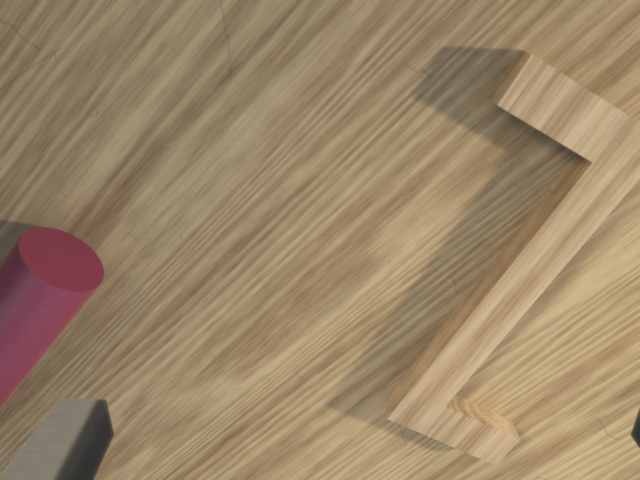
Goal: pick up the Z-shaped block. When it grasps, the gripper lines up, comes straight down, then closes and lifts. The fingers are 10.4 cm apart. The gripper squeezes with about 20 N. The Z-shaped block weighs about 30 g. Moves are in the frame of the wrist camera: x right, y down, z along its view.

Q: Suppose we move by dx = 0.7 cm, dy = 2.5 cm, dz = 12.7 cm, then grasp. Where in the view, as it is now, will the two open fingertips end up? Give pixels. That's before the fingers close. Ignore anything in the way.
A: [240, 377] and [480, 377]

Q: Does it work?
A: Yes
